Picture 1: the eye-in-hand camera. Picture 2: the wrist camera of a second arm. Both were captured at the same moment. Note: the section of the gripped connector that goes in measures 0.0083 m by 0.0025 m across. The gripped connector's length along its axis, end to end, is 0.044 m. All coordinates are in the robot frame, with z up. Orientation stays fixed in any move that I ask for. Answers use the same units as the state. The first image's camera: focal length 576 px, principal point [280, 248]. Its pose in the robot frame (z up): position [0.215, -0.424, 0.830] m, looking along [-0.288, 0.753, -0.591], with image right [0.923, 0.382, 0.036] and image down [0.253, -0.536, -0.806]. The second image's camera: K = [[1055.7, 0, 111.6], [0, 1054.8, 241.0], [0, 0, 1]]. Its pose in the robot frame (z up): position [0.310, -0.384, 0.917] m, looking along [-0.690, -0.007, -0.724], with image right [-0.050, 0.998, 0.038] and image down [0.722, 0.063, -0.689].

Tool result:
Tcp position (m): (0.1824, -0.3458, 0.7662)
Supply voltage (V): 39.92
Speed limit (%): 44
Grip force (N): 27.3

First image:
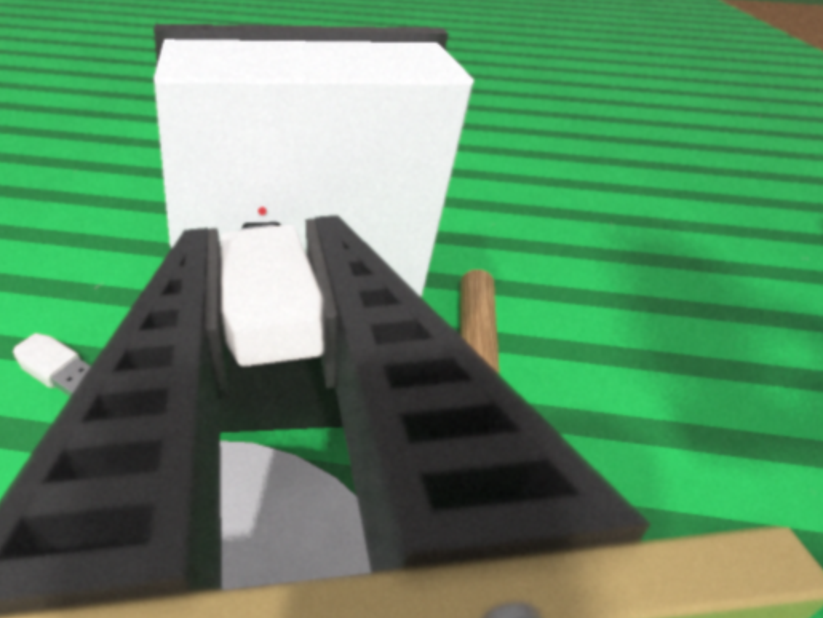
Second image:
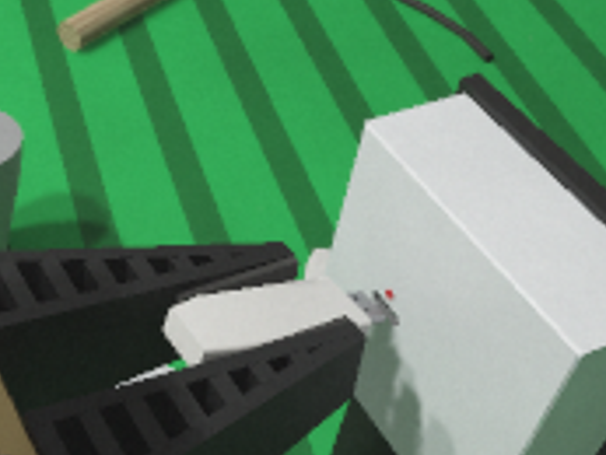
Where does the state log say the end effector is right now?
(0.1824, -0.3458, 0.7662)

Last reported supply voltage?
39.92 V
